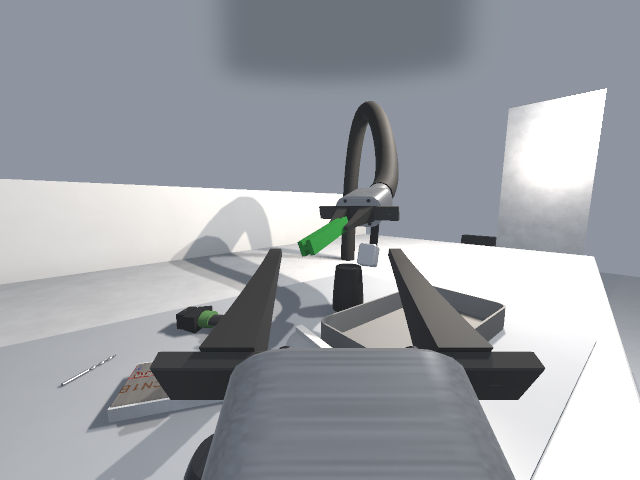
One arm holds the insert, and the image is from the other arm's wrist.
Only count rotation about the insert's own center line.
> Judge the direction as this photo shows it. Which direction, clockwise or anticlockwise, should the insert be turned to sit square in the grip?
clockwise

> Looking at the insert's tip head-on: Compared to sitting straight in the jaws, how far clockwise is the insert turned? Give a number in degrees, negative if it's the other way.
-14

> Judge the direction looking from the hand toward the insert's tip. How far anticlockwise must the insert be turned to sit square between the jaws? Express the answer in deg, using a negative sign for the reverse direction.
14
